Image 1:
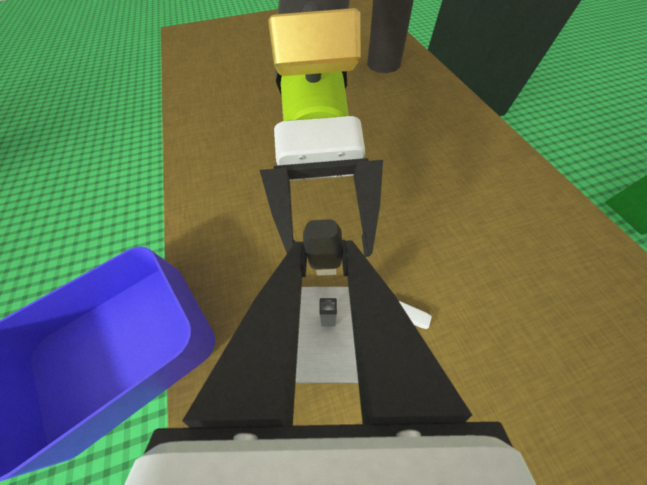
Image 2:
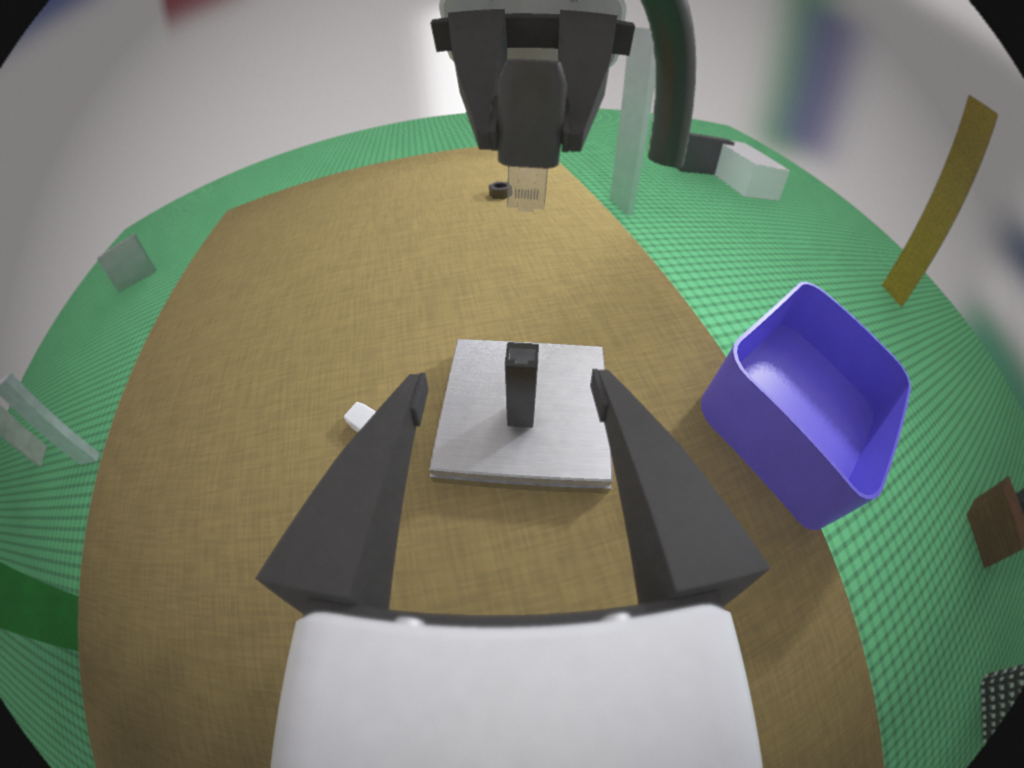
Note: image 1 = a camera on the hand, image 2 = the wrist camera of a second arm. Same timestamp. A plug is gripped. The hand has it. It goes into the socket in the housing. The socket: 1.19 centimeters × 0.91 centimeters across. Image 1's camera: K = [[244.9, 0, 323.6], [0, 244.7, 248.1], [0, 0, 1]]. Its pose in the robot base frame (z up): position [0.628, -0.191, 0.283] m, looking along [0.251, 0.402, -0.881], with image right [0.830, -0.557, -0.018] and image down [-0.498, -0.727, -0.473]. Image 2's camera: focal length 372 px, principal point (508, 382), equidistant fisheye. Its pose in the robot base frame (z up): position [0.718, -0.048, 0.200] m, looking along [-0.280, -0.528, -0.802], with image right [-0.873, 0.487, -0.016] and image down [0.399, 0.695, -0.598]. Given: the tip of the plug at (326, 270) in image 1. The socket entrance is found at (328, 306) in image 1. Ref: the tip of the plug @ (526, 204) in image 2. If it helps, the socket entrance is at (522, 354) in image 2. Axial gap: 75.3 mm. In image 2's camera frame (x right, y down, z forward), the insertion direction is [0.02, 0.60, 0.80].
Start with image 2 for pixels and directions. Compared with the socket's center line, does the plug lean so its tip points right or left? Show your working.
Tip at (526, 204)
30 mm back along its center line: (530, 114)
If it were straight, that would be at (526, 114)
The difference has a component of 4.2 px right
At about 3.6 px/mm, that's 4.2 / 3.6 = 1.2 mm
Its top leans asin(1.2 / 30) = 2° that way, so its tip points left
Final answer: Left

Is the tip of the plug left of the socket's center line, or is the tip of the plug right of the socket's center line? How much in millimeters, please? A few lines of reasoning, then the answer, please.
Tip at (526, 204), socket at (522, 354)
Gap along the axis ≈ 75.3 mm
Pushed straight in, it lands at (523, 357)
Its miss has a component of 1.4 px right
Scale that way ≈ 2.19 px/mm
Offset = 1.4 / 2.19 = 0.6 mm
Final answer: Right, 0.6 mm

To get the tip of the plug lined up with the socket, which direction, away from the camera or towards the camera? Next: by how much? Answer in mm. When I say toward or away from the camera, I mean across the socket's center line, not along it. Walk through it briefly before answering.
Image 2: tip at (526, 204), socket at (522, 354)
Image 1: tip at (326, 270), socket at (328, 306)
Let g be the gap along the axis, d the offset away from image 2's camera, and s the offset to the right in image 2
s ≈ 0.6 mm
In image 2 it looks 48.0 mm out along the axis: 0.66 g + 0.75 d = 48.0
In image 1 it looks 21.3 mm out along the axis: 0.26 g - 0.97 d - 0.04 s = 21.3
Solving: g = 74.9 mm, d = -1.9 mm
Final answer: Away, 1.9 mm

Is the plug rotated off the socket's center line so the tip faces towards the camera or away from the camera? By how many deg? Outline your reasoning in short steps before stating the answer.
Tip at (526, 204)
30 mm back along its center line: (530, 114)
If it were straight, that would be at (526, 114)
The difference has a component of 0.0 px away from the camera
At about 0.69 px/mm, that's 0.0 / 0.69 = 0.0 mm
Its top leans asin(0.0 / 30) = 0° that way
Final answer: 0 degrees
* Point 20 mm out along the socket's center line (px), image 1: (328, 299)
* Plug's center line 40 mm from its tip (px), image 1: (322, 236)
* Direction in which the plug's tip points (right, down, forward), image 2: [-0.02, 0.60, 0.80]
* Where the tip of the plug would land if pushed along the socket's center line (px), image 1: (327, 304)

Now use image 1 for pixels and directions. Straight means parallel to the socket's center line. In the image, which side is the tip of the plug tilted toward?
Right

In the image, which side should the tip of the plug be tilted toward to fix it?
Left

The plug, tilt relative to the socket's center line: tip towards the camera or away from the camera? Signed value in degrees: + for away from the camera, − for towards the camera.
0
